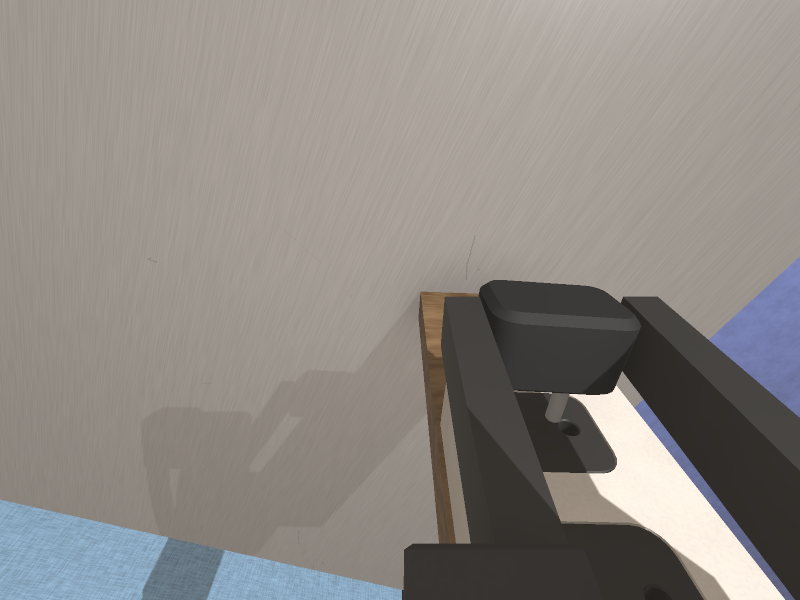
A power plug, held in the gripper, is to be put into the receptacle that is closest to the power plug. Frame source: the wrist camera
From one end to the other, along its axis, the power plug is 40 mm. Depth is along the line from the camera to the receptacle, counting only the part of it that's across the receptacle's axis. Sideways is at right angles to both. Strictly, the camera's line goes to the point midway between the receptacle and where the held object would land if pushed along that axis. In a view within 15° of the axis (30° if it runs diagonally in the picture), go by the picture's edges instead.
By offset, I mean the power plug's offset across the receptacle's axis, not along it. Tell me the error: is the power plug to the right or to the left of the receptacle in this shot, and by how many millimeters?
To the left, 5.1 millimeters

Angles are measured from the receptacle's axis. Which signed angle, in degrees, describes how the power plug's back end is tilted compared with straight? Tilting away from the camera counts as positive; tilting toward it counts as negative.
+3°

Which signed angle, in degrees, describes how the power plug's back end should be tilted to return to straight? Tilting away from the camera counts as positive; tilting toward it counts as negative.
-3°

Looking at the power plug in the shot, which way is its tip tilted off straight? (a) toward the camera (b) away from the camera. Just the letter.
a
